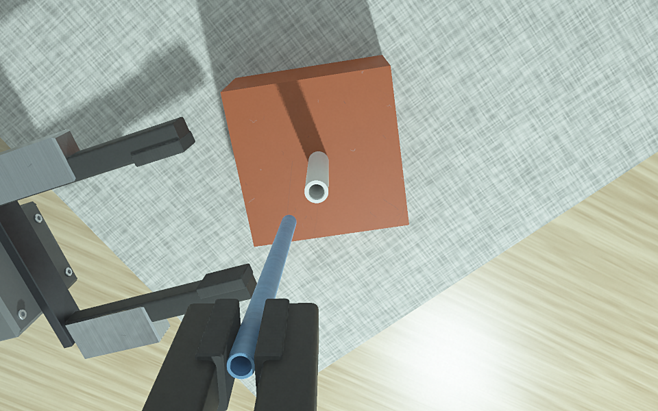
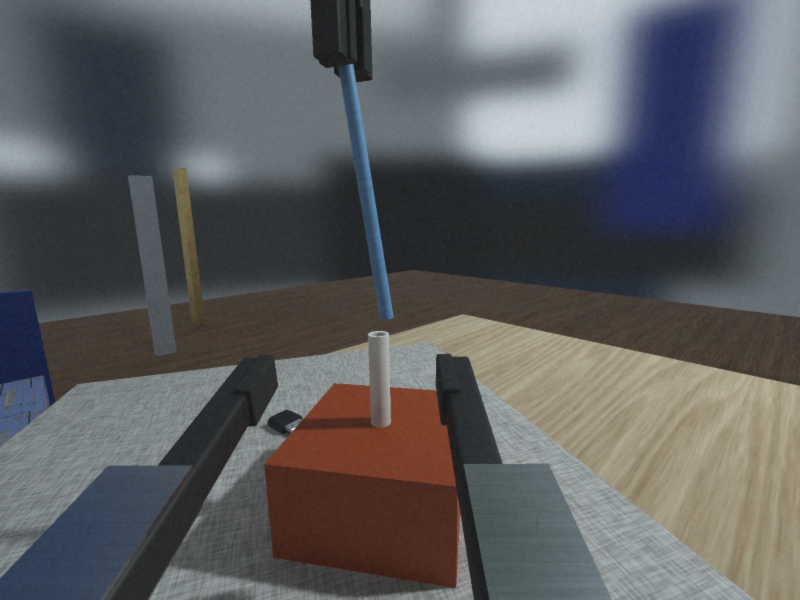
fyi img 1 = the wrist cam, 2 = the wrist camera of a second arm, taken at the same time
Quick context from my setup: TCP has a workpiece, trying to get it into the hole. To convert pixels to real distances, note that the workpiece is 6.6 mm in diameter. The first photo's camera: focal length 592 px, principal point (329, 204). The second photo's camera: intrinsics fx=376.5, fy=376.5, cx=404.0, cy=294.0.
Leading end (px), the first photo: (289, 222)
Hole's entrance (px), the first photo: (316, 191)
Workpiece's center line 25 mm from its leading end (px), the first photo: (284, 236)
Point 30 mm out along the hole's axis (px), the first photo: (314, 215)
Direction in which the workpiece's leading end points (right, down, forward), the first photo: [0.01, -0.21, 0.98]
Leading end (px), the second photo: (386, 318)
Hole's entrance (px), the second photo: (378, 334)
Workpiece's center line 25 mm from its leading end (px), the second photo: (378, 266)
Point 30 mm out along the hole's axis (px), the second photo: (376, 277)
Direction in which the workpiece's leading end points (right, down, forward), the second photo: [0.15, 0.98, 0.16]
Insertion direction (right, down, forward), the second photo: [0.01, 0.98, 0.20]
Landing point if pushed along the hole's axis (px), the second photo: (387, 342)
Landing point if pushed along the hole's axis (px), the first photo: (290, 212)
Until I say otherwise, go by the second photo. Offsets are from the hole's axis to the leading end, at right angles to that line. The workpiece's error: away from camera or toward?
Toward the camera.
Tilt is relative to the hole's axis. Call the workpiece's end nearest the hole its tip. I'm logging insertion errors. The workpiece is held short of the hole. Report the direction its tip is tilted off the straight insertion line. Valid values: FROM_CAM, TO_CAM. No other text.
TO_CAM
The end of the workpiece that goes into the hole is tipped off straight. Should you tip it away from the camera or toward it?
away
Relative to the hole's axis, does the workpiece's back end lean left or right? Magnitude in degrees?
8° left
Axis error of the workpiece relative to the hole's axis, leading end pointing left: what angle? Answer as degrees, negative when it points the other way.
-8
